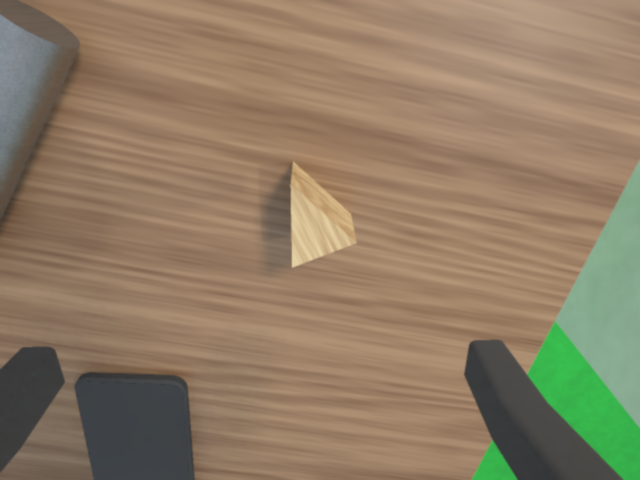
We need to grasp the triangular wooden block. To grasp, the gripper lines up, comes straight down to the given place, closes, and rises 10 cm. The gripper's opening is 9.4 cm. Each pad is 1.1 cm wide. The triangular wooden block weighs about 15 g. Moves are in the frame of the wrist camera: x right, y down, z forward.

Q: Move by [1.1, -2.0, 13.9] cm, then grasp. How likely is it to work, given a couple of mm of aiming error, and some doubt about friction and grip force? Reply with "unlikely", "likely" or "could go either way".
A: could go either way
